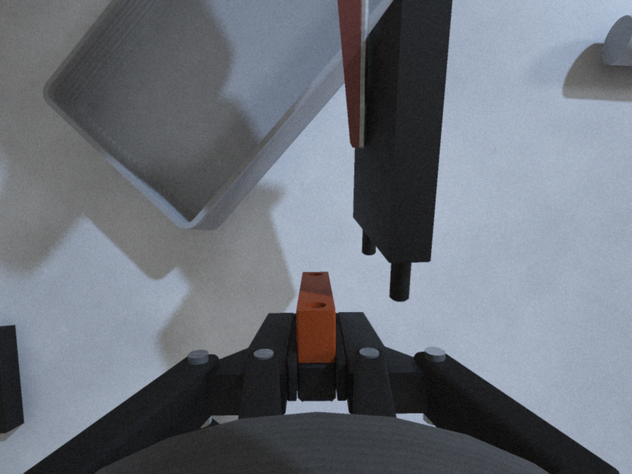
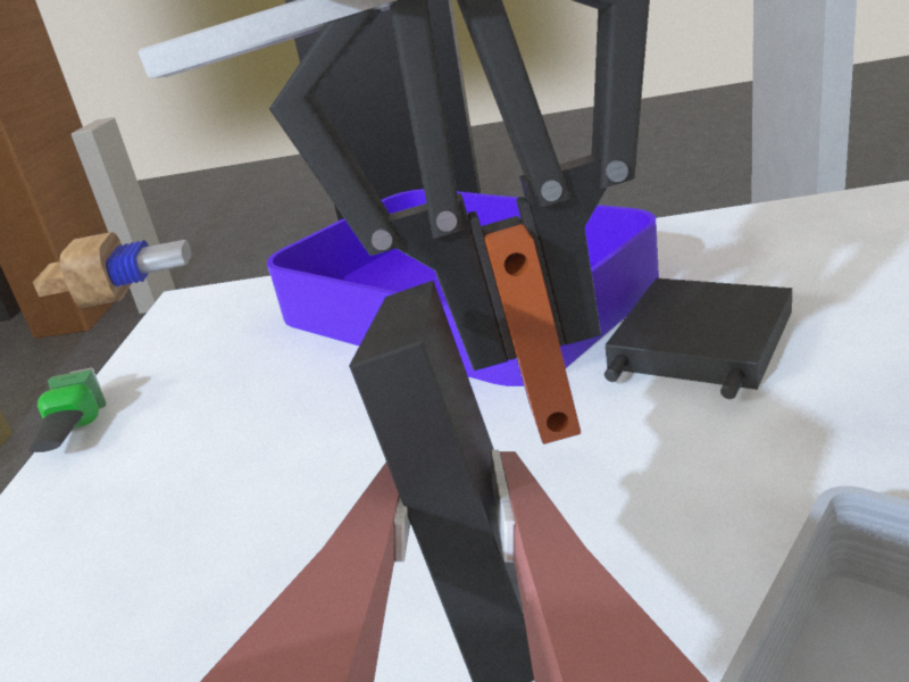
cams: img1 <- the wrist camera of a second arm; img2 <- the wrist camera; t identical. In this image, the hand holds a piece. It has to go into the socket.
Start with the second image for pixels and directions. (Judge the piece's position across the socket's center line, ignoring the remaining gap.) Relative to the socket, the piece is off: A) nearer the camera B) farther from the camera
B

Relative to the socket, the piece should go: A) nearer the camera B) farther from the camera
A

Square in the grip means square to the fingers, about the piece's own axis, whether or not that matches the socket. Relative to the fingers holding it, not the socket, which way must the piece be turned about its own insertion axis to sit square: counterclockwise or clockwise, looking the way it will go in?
Clockwise

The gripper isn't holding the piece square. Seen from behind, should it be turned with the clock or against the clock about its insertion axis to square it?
It should be turned with the clock.

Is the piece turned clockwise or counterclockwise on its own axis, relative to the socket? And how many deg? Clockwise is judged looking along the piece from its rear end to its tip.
counterclockwise, 3°

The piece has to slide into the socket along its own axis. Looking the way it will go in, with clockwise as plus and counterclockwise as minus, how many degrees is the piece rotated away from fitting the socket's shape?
-3°

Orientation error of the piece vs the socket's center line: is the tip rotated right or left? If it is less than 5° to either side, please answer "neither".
neither

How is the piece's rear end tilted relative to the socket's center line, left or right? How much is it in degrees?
left, 1°

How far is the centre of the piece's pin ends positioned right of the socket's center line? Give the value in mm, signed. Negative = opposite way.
-21.0

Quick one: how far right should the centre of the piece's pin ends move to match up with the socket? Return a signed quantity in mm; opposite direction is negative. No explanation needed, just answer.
21.0

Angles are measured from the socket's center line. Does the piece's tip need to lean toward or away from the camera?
It needs to lean toward the camera.

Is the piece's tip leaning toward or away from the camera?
It's leaning away from the camera.
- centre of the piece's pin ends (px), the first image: (381, 272)
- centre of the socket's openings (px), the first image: (315, 287)
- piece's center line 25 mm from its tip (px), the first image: (385, 194)
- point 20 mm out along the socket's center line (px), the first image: (314, 223)
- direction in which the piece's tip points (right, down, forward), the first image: [0.00, 0.97, 0.25]
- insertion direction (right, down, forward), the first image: [0.01, 1.00, 0.09]
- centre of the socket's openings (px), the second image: (537, 346)
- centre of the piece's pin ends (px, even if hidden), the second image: (452, 390)
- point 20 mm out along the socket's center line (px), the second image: (552, 382)
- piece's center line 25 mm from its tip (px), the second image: (452, 425)
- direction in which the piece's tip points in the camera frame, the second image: [0.00, -0.21, 0.98]
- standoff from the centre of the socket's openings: 3.7 mm
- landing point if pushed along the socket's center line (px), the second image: (451, 383)
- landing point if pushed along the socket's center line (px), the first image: (381, 284)
